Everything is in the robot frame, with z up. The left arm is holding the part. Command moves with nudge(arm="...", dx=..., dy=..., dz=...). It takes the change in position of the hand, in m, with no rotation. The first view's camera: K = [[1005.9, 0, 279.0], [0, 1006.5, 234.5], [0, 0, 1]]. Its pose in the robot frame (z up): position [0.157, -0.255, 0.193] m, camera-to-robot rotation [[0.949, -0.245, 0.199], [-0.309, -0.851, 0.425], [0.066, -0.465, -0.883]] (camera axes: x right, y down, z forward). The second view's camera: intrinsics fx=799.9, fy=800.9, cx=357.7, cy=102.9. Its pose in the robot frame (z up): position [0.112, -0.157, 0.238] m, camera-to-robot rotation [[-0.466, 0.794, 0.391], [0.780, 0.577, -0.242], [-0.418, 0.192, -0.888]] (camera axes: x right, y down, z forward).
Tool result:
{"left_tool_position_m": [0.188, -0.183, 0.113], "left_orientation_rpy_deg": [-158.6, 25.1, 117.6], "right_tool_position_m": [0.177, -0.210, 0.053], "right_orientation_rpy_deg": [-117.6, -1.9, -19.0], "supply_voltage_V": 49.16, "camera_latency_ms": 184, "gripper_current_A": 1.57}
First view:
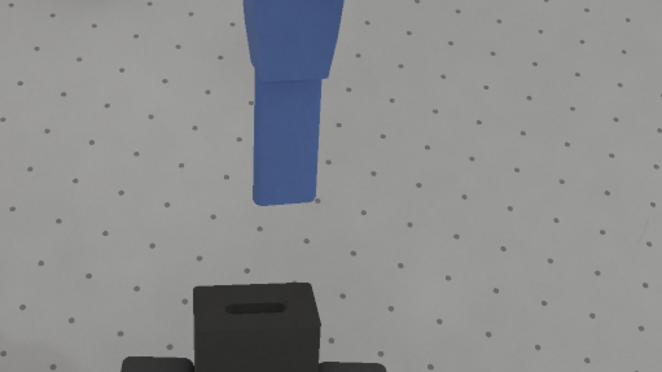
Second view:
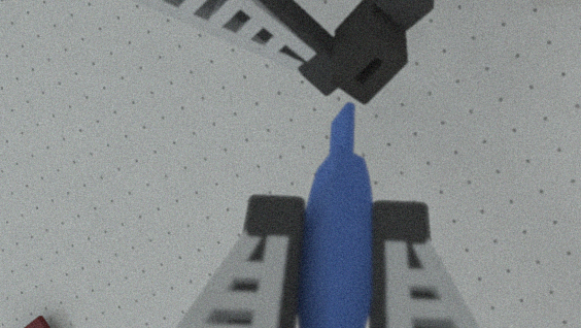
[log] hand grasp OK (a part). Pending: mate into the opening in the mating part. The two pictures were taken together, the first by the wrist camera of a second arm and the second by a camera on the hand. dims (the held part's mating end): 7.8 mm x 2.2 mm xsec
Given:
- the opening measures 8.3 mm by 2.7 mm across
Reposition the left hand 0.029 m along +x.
nudge(arm="left", dx=0.029, dy=0.000, dz=0.000)
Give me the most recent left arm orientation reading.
[-158.6, 25.1, 117.6]
